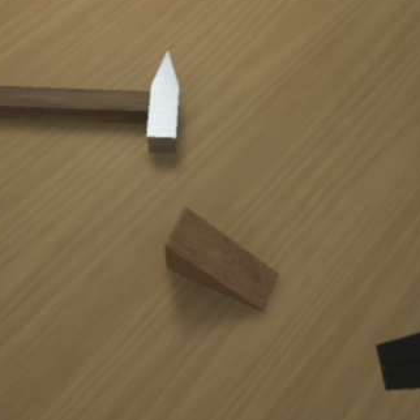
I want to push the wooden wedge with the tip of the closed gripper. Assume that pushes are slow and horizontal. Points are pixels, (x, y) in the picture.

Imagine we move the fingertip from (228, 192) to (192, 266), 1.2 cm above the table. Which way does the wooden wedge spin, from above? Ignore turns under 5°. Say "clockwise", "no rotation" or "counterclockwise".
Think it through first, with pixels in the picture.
In the picture, it goes mostly down.
The center of mass is at (209, 258).
The push's line passes left of the center of mass.
Pushing down, left of the center of mass, turns it counterclockwise.
Answer: counterclockwise
